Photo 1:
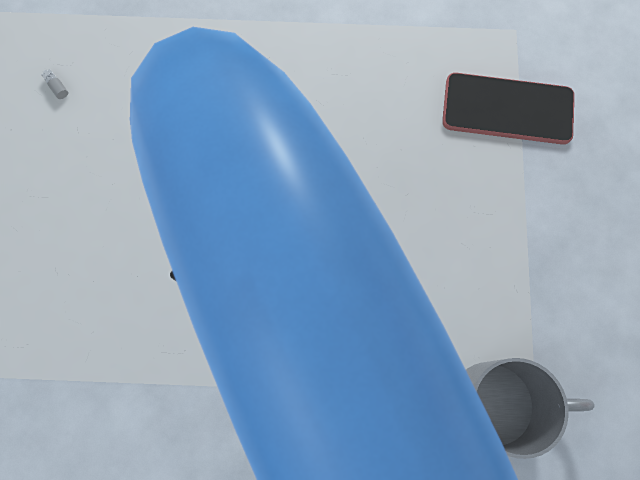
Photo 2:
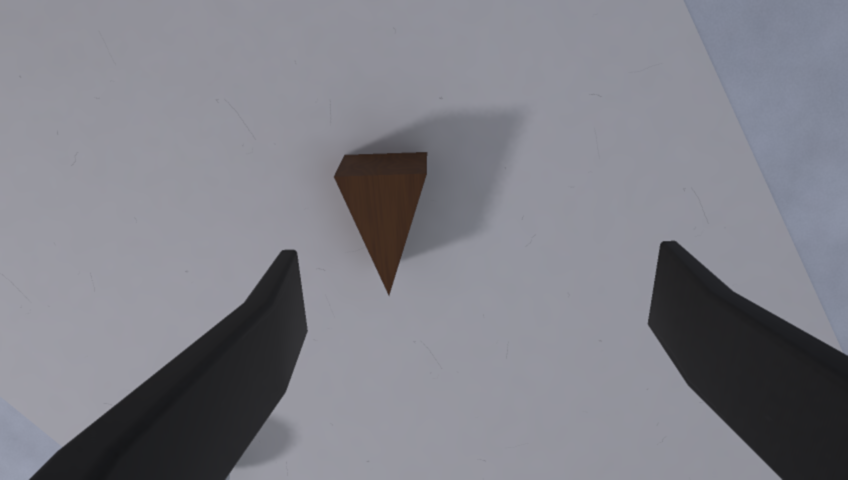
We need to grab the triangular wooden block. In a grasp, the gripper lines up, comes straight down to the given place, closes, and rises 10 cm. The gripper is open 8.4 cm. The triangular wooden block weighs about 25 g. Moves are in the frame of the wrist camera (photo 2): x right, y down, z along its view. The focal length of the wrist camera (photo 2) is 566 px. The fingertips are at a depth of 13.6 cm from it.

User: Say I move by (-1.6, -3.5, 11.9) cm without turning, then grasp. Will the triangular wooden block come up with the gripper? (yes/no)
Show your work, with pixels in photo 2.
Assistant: Open fingertips: (323, 191) and (509, 186)
Their height above the table: 2.4 cm
Way in: clear.
The fingers overlap it by 1.0 cm from their tips.
Width at the pads: 3.8 cm
Once gripped, the pads press on it head-on.
Weight: about 25 g
Center of mass: (386, 204), 1.2 cm horizontally from the middle of where it's gripped
The pads can hold that.
Answer: yes
